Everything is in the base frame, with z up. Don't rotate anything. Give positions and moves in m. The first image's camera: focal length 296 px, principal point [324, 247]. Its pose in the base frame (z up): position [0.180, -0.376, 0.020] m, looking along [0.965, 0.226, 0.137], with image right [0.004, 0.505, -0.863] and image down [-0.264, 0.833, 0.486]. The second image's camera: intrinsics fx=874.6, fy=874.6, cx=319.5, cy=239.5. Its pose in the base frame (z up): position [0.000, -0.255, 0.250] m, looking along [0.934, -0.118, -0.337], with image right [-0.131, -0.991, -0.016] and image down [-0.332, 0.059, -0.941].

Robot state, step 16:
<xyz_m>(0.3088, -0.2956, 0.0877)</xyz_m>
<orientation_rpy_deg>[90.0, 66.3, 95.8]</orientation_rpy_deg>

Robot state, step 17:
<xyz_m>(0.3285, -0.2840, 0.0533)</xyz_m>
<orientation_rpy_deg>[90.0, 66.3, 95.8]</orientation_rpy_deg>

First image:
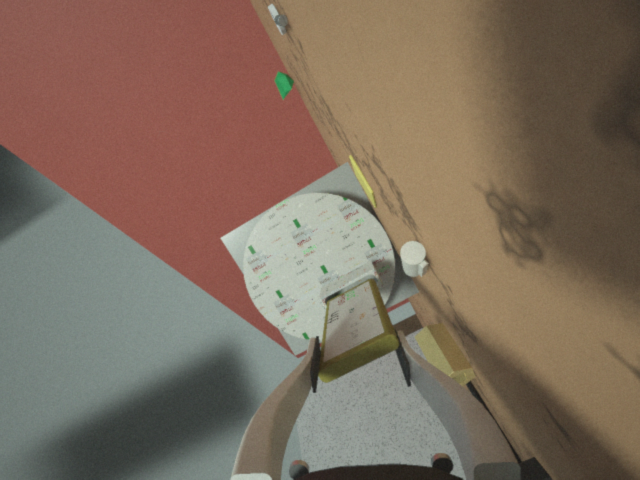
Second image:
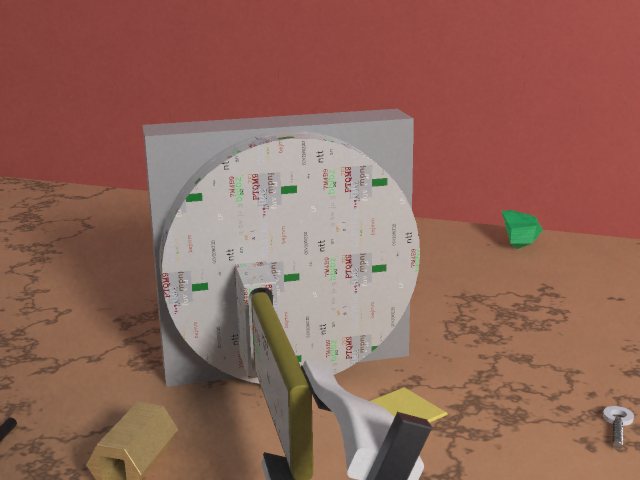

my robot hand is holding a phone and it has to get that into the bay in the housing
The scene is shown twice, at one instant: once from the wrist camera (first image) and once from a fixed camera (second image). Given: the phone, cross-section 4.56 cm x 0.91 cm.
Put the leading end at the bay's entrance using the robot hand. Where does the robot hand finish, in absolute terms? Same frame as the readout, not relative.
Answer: (0.3311, -0.2846, 0.0529)
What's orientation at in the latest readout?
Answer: [90.0, 66.3, 95.8]
